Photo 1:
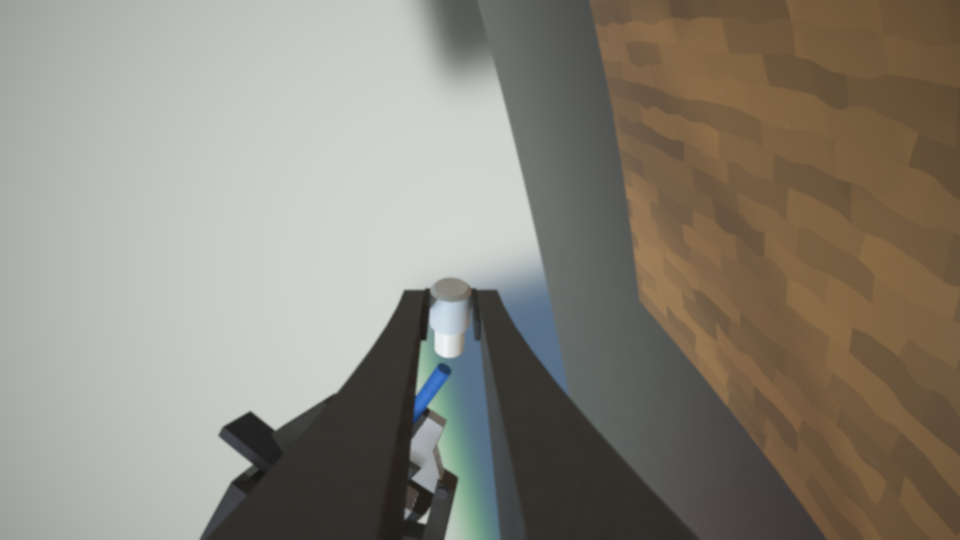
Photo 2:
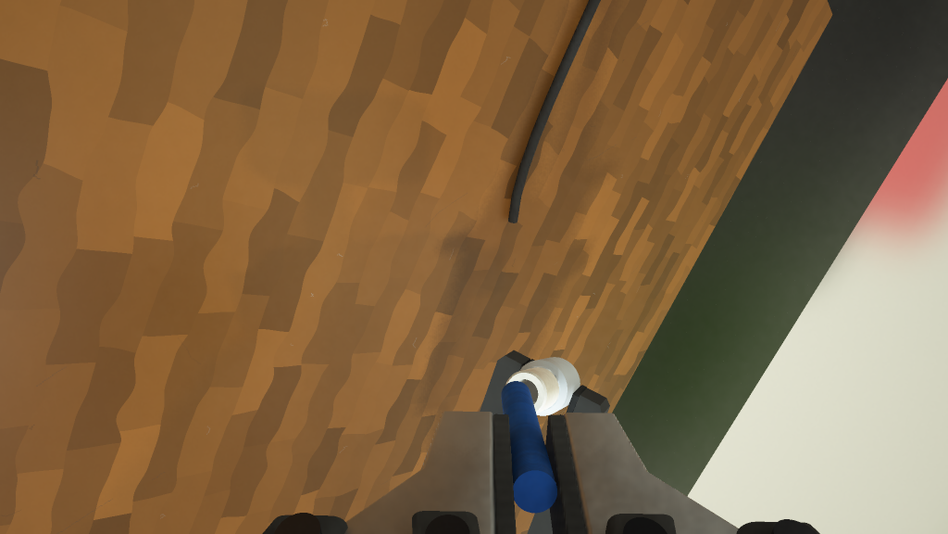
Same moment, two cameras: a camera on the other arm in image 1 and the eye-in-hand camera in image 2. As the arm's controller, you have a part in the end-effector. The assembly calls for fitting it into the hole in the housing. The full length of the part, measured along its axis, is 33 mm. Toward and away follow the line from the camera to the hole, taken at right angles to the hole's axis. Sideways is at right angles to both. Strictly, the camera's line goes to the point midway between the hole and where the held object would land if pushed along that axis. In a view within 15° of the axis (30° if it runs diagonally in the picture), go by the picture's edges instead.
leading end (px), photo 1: [444, 368]
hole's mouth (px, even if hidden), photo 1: [449, 348]
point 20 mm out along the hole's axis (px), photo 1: [447, 392]
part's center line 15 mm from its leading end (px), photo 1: [424, 396]
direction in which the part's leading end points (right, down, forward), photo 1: [0.49, -0.76, -0.43]
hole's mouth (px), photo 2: [524, 393]
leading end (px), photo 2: [515, 395]
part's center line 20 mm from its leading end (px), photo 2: [525, 443]
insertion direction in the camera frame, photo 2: [0.42, 0.10, 0.90]
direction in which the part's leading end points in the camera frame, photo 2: [0.01, -0.11, 0.99]
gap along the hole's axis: 11 mm
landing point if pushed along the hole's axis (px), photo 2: [533, 388]
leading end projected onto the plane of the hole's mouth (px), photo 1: [445, 345]
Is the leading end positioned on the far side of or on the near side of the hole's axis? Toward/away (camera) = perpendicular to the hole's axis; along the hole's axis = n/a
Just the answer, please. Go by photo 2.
near side
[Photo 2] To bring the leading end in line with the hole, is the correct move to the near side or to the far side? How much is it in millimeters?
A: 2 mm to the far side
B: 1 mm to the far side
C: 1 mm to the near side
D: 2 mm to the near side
A
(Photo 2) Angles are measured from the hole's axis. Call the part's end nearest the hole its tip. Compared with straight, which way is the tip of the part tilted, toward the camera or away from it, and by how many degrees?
Away from the camera, 18°
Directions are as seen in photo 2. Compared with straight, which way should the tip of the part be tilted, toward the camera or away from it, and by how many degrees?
Toward the camera, 18°
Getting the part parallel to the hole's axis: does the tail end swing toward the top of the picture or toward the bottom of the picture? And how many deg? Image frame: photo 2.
20° up
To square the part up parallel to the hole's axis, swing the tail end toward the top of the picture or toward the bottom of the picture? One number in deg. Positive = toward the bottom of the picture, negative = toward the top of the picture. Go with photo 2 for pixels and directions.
-20
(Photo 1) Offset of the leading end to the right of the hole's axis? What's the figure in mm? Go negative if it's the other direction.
-1
